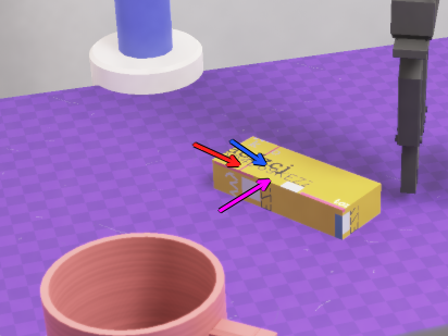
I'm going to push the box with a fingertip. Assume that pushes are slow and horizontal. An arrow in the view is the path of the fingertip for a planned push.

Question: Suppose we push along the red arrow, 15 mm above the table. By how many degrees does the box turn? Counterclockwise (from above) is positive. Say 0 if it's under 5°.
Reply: 0
